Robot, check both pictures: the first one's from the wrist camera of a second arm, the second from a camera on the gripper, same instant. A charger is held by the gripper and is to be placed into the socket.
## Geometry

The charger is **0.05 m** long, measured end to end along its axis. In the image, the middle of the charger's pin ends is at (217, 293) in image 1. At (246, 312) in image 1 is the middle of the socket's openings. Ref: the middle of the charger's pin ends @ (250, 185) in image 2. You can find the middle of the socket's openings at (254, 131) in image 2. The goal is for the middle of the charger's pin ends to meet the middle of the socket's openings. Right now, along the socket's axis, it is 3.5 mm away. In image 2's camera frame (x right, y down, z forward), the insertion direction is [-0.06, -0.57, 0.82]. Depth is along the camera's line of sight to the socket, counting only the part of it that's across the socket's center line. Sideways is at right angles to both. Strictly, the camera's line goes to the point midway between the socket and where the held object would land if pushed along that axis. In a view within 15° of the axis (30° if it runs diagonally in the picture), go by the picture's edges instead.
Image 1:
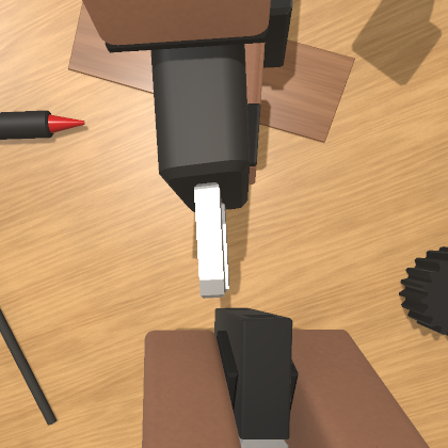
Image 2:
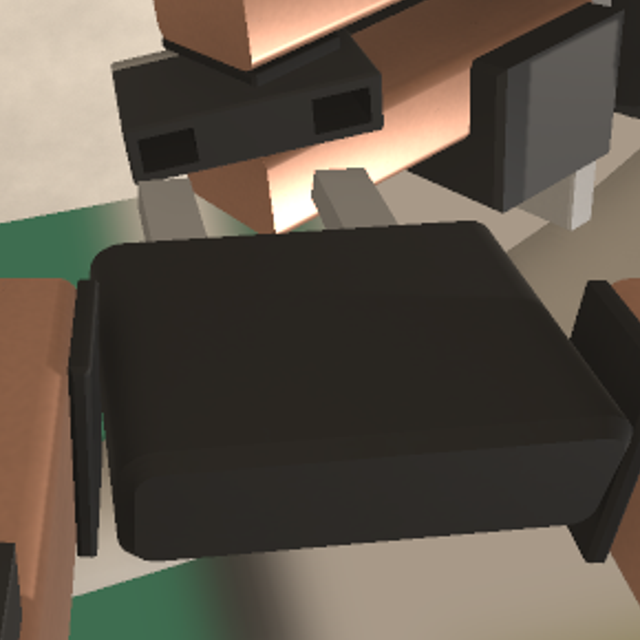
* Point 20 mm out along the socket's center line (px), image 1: (248, 206)
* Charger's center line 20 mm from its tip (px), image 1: (211, 190)
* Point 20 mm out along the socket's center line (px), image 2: (290, 211)
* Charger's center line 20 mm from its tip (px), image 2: (289, 284)
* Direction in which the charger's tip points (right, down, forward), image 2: [-0.09, -0.62, 0.78]
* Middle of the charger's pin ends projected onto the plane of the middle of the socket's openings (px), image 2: (244, 172)
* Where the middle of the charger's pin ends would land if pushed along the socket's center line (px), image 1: (217, 311)
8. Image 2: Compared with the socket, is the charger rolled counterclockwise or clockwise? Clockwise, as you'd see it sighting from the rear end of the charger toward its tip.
Clockwise
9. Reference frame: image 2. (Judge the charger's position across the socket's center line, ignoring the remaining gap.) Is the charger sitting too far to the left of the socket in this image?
Yes
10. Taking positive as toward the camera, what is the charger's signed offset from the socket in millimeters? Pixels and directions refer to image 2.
-4.9 mm
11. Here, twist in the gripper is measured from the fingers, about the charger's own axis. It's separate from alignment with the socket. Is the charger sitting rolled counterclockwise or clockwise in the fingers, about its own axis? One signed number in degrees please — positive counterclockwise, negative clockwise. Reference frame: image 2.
0
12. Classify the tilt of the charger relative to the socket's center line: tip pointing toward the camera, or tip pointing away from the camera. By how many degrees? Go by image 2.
4° toward
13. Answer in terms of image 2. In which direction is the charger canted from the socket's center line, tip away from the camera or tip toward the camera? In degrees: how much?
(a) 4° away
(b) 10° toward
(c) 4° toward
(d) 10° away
c
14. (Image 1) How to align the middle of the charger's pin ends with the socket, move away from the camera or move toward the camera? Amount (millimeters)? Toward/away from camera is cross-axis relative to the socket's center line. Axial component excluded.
1.0 mm toward
